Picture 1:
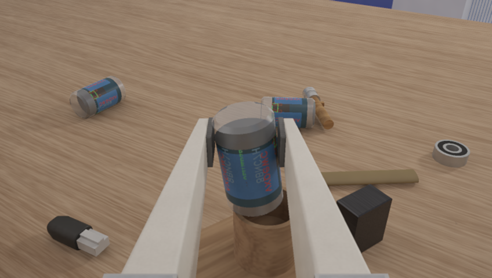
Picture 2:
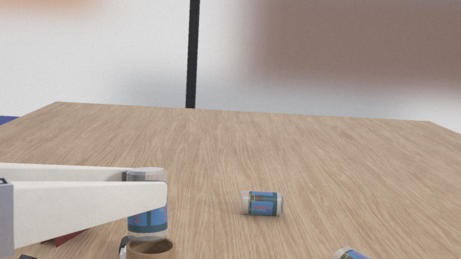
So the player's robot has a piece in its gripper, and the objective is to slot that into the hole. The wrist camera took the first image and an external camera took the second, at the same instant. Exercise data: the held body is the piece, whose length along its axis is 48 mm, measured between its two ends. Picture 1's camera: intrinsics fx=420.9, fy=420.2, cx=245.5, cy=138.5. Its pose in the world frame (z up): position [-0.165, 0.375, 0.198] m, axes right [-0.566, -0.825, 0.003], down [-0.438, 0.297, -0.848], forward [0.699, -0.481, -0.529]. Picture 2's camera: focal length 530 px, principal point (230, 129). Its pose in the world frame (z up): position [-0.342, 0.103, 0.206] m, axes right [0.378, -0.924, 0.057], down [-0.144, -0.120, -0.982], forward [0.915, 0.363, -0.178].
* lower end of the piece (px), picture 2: (147, 238)
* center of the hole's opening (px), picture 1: (267, 204)
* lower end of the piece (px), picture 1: (255, 200)
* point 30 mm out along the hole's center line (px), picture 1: (269, 154)
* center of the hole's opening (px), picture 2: (151, 245)
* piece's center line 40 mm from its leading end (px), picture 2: (146, 181)
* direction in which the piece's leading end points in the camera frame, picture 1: [0.13, 0.85, 0.52]
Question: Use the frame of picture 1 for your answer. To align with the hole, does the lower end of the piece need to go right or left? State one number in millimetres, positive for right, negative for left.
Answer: 6.0
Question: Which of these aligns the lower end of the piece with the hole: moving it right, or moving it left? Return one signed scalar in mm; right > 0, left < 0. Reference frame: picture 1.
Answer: 6.0
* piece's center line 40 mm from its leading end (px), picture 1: (244, 130)
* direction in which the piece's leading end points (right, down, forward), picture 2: [0.01, 1.00, 0.06]
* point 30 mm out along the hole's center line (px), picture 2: (152, 203)
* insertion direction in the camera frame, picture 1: [0.00, 0.85, 0.53]
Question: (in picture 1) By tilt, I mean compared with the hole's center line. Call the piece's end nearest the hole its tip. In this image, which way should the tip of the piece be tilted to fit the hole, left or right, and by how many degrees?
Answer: Left, 8 degrees
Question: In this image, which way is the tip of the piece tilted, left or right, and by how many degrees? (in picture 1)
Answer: Right, 8 degrees
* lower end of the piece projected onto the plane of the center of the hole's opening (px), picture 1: (255, 204)
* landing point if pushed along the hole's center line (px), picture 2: (147, 242)
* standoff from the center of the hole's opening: 2.7 mm
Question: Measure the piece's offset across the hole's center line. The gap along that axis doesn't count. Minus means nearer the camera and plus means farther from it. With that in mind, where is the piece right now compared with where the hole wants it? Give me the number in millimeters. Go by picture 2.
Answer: +5.4 mm
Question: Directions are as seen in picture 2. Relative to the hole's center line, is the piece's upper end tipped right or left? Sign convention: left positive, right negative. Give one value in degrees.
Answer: 3
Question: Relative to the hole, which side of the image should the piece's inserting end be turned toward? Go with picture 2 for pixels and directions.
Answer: Left
